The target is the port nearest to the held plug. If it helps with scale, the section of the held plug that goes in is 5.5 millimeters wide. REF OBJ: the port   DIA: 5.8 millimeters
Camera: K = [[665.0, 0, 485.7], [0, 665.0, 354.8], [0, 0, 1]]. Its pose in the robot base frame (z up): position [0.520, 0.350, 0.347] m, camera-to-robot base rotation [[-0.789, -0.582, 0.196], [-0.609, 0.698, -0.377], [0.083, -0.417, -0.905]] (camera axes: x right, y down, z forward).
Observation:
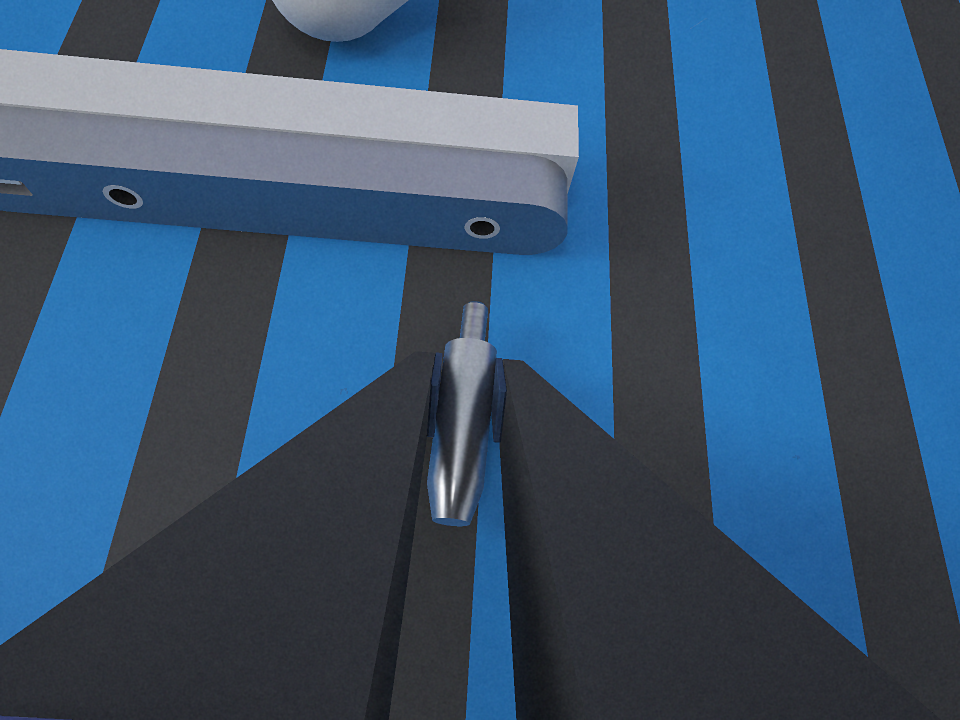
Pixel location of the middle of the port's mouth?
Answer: (482, 228)

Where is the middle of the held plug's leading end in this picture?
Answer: (476, 305)

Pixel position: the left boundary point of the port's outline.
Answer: (469, 227)

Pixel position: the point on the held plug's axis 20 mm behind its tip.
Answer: (466, 388)

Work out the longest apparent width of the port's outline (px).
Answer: 25

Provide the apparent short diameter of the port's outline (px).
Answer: 15

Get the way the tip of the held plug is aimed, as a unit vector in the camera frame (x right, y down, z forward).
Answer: [0.09, -0.90, 0.43]

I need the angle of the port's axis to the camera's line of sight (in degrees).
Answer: 54

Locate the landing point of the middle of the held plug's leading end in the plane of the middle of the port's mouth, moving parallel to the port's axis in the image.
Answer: (480, 231)

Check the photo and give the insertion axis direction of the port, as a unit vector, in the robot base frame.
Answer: [0.57, -0.82, 0.00]

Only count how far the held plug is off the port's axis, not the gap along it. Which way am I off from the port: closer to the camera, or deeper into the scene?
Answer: Deeper into the scene.

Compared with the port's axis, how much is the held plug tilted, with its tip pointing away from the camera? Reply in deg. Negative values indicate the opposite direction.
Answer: 0

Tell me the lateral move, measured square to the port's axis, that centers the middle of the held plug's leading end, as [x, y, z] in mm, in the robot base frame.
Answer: [-0.2, -0.2, 1.4]

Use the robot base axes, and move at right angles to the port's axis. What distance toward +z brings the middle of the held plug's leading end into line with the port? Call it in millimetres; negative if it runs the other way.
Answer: 1.4

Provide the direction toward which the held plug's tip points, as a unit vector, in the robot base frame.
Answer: [0.53, -0.85, 0.00]

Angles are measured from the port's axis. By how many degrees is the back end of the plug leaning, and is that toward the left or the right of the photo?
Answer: 3°, toward the left.
